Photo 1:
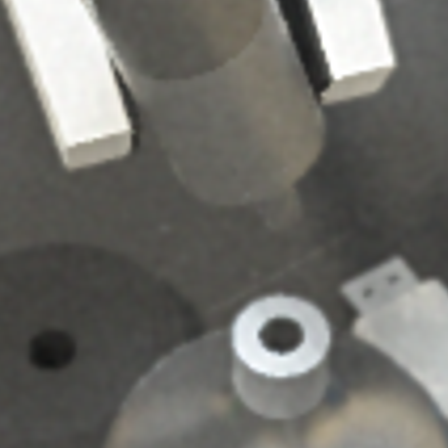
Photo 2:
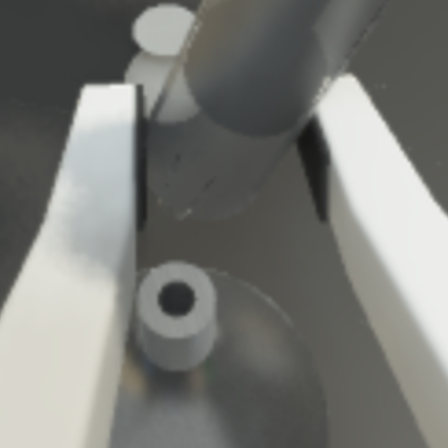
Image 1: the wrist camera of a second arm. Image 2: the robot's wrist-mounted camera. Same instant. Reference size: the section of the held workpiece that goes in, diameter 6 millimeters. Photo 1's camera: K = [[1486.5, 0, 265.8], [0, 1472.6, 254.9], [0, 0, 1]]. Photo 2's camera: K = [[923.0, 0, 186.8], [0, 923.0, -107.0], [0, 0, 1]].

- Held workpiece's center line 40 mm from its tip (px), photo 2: (264,48)
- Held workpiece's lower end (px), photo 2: (175,203)
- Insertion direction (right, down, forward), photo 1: [0.00, 0.58, 0.82]
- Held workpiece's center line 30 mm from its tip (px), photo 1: (202,45)
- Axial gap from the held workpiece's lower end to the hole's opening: 27.6 mm
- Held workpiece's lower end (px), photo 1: (282,214)
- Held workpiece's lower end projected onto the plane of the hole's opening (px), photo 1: (281,336)
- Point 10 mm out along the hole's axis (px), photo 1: (281,294)
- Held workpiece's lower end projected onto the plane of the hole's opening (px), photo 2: (176,298)
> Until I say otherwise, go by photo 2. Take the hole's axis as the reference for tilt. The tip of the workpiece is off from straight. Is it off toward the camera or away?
away
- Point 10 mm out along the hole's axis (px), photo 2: (176,267)
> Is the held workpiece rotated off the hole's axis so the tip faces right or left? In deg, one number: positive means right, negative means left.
-15
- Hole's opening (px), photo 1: (281,335)
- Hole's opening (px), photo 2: (176,298)
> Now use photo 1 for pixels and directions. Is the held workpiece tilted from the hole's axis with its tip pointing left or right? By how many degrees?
Right, 17°
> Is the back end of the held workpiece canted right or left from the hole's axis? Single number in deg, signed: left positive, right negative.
17
